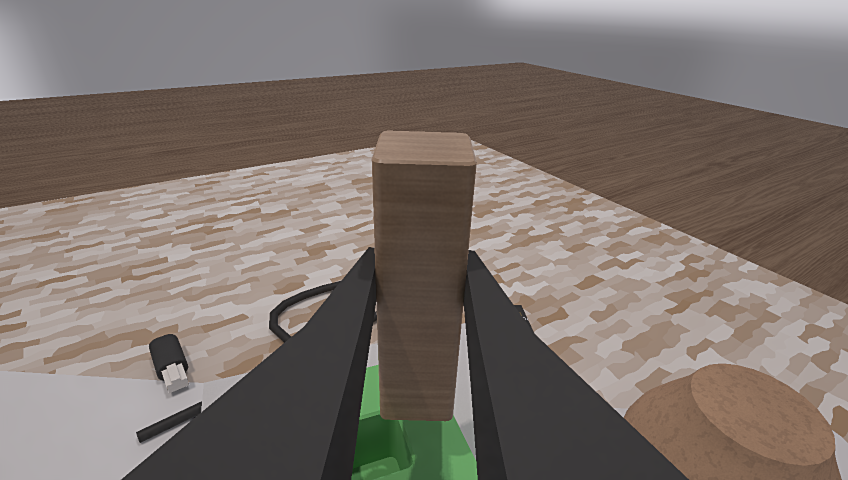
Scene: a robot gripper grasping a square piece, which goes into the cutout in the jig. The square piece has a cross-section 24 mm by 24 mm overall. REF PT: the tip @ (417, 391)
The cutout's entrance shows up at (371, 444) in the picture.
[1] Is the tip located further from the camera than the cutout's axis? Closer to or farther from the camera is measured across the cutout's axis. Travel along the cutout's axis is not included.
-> Yes
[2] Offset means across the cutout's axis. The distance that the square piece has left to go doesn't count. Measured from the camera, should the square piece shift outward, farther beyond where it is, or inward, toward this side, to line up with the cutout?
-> Inward
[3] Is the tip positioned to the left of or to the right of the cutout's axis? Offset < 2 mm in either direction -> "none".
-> Right
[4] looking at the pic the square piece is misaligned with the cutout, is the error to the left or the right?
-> to the right
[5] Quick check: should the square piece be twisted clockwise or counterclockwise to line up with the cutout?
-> counterclockwise
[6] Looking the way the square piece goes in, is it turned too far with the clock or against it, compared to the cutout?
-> With it
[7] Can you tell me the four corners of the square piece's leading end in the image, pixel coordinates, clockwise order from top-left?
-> (387, 366), (448, 368), (451, 421), (381, 419)
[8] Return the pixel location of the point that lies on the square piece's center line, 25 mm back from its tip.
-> (418, 337)
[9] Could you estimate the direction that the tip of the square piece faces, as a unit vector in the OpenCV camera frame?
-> [-0.03, 0.87, 0.50]
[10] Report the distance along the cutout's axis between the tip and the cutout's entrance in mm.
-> 22 mm
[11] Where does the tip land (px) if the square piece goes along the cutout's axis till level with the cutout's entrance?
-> (416, 432)
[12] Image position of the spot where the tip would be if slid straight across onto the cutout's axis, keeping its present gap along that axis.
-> (369, 402)
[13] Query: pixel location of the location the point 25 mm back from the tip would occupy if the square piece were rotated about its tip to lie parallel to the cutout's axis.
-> (418, 337)
